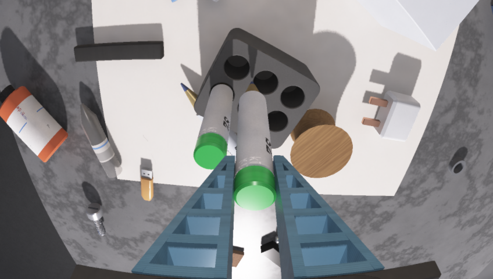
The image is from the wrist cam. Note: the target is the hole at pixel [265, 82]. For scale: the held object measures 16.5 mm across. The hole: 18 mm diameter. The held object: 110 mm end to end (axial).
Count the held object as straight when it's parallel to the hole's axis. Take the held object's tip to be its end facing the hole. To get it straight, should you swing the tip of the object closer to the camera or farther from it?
farther
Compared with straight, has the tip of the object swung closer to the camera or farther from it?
closer
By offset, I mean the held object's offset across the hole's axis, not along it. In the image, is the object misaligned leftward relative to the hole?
Yes
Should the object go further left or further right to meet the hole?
right
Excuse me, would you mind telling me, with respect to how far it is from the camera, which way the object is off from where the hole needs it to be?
Too near the camera
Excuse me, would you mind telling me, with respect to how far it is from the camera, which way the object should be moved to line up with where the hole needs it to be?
Farther from the camera
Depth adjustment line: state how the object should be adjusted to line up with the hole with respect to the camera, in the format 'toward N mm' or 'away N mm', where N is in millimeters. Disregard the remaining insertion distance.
away 2.1 mm
